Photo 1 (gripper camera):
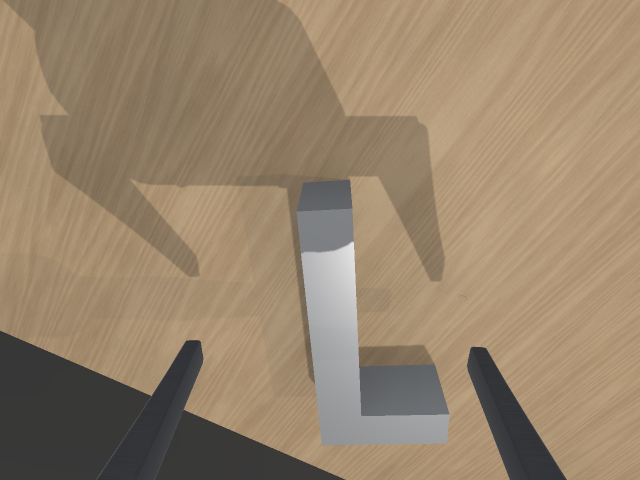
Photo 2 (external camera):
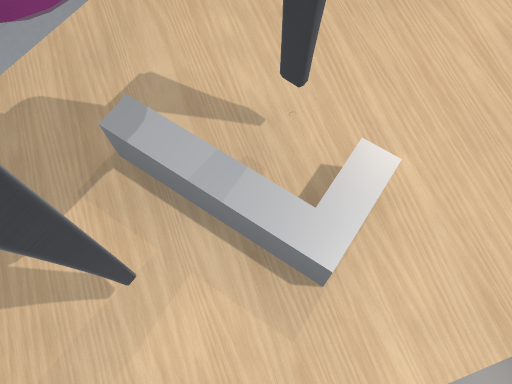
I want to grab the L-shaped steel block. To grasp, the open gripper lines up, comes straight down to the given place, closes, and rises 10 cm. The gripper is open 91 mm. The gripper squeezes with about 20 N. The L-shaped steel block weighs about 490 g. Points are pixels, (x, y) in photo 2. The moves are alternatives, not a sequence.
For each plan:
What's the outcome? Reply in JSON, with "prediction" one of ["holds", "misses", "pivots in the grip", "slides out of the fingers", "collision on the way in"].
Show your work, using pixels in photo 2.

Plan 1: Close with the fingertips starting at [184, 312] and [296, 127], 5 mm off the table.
Way in: clear.
The fingers overlap it by 22 mm from their tips.
Width at the pads: 17 mm
Once gripped, the pads press on it head-on.
Weight: about 490 g
Center of mass: [255, 191], 6 mm horizontally from the middle of where it's gripped
The pads can hold that.
Answer: {"prediction": "holds"}

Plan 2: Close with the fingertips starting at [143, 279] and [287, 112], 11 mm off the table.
Way in: clear.
The fingers overlap it by 16 mm from their tips.
Width at the pads: 17 mm
Once gripped, the pads press on it head-on.
Weight: about 490 g
Center of mass: [255, 191], 14 mm horizontally from the middle of where it's gripped
The pads can hold that.
Answer: {"prediction": "holds"}

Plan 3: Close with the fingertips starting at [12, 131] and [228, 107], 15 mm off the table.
Way in: clear.
The fingers overlap it by 12 mm from their tips.
They meet a corner or a slope.
That's too steep for friction to hold.
Answer: {"prediction": "slides out of the fingers"}

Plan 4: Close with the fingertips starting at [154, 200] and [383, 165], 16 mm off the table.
Way in: a finger hits the L-shaped steel block at [394, 163].
Answer: {"prediction": "collision on the way in"}

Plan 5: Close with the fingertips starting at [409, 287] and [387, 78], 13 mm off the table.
Way in: clear.
The fingers overlap it by 14 mm from their tips.
They meet a corner or a slope.
That's too steep for friction to hold.
Answer: {"prediction": "slides out of the fingers"}

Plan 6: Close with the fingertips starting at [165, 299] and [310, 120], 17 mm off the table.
Way in: clear.
The fingers overlap it by 10 mm from their tips.
Width at the pads: 17 mm
Once gripped, the pads press on it head-on.
Weight: about 490 g
Center of mass: [255, 191], 6 mm horizontally from the middle of where it's gripped
The pads can hold that.
Answer: {"prediction": "holds"}
